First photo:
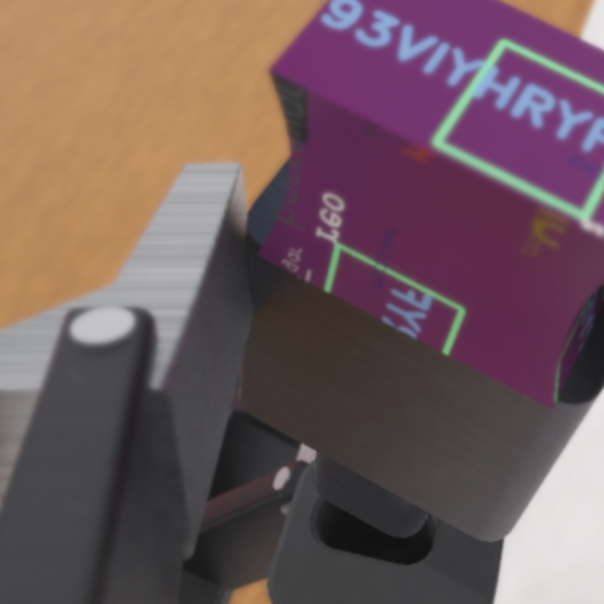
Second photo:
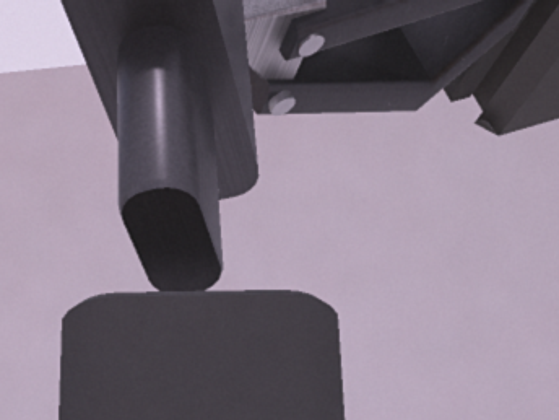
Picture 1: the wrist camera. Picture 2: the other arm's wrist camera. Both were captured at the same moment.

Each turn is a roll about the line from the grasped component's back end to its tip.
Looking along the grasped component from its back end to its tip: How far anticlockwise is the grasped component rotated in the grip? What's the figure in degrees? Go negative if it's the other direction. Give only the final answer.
-27

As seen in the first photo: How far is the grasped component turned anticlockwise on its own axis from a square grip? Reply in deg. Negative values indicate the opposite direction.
-27

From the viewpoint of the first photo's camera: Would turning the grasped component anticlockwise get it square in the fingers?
yes
